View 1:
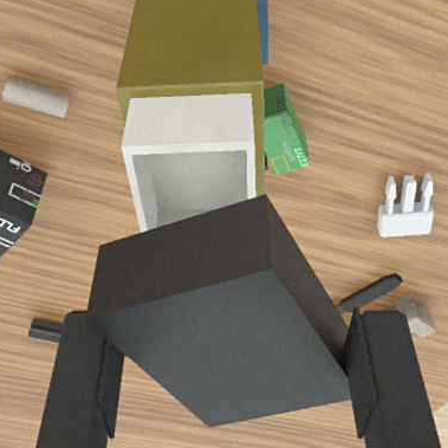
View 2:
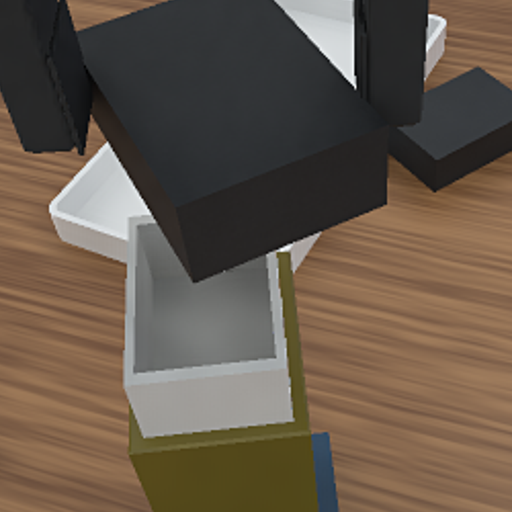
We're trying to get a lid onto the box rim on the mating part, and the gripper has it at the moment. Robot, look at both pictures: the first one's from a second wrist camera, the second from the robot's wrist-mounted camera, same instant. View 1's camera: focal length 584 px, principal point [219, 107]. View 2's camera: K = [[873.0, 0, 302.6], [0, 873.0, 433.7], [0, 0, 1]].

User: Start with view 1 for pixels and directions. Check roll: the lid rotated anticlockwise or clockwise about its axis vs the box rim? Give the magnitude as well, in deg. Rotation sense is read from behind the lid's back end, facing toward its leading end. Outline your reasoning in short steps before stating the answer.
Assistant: Across its leading end, its midline runs from [160, 307] to [312, 267]
Matched to the box rim, that would run from [151, 290] to [316, 285]
So it's rolled about 22° anticlockwise
Final answer: 22° anticlockwise
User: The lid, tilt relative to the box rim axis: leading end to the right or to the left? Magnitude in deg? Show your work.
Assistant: Leading end at [233, 288]
10 mm back along its center line: [234, 334]
If it were straight, that would be at [234, 334]
The difference has a component of 0.0 px to the right
At about 5.32 px/mm, that's 0.0 / 5.32 = 0.0 mm
Its back end leans asin(0.0 / 10) = 0° that way
Final answer: 0°
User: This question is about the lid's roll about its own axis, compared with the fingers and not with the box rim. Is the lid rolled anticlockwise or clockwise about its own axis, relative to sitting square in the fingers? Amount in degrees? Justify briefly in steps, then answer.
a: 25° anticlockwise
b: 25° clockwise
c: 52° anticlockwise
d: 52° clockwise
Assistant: Across its leading end, its midline runs from [160, 307] to [312, 267]
Square in the fingers, that would run from [150, 288] to [316, 288]
So it's rolled about 25° anticlockwise
Final answer: a
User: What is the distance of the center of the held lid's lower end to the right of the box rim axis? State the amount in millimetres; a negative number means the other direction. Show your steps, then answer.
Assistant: Leading end at [233, 288], box rim at [195, 208]
Gap along the axis ≈ 25.1 mm
Pushed straight on, it lands at [231, 194]
Its miss has a component of 35.8 px to the right
Scale that way ≈ 4.22 px/mm
Offset = 35.8 / 4.22 = 8.5 mm
Final answer: 8.5
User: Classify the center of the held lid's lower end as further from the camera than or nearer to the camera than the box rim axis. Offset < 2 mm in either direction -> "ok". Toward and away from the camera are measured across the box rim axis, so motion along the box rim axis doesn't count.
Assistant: nearer
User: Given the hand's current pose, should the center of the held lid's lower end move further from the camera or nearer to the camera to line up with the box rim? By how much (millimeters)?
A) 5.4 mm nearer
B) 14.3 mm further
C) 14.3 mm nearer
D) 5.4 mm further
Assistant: D
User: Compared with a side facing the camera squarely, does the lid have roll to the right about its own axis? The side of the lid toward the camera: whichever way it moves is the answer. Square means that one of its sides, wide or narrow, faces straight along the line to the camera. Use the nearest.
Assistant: no
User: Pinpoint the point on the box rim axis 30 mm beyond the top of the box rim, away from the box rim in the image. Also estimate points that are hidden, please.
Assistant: [191, 324]
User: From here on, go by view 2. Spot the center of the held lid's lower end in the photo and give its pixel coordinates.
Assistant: [229, 157]
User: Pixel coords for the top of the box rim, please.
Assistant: [201, 287]
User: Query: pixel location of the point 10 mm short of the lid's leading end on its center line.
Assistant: [221, 106]
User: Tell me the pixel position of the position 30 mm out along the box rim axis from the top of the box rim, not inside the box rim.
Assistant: [172, 158]
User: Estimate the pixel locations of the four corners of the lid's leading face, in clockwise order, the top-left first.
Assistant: [90, 114], [258, 54], [386, 206], [194, 285]
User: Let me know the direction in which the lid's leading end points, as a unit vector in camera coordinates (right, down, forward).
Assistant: [0.06, 0.55, 0.83]
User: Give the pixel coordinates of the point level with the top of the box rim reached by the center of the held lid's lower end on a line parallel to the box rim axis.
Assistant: [247, 263]
